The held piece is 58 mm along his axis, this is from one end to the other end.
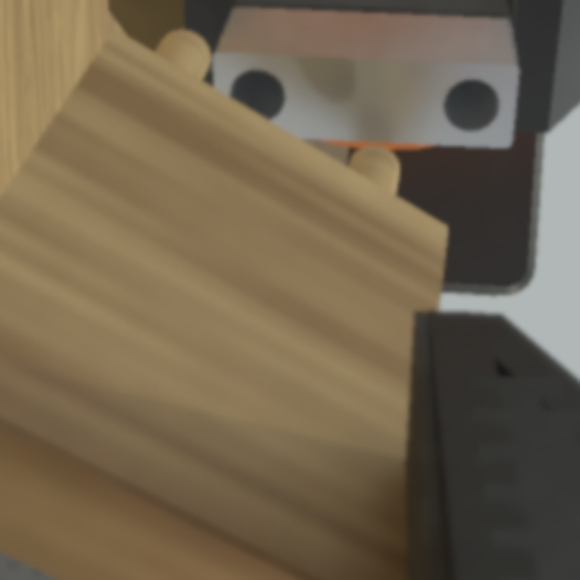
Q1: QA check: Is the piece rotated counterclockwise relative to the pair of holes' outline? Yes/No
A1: No
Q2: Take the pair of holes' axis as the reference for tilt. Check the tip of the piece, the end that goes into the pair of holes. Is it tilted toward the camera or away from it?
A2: Toward the camera
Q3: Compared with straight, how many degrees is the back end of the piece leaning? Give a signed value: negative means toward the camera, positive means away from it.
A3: +3.5°
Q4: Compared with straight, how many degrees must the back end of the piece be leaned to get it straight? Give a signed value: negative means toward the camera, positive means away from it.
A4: -3.5°
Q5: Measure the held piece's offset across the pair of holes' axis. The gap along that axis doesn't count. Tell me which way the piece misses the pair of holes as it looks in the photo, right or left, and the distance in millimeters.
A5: Left, 7 millimeters
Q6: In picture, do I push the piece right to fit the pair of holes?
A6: Yes
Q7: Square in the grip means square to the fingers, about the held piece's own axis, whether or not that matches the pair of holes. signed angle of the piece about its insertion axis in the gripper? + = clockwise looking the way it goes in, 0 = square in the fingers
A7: +29.5°
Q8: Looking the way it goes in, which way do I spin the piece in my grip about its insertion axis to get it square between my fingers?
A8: Counterclockwise
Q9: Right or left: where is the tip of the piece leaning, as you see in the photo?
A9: right
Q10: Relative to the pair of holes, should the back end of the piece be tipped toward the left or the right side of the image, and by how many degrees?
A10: Toward the right side, 3.1 degrees
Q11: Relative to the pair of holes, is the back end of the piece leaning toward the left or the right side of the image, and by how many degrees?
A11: Toward the left side, 3.1 degrees
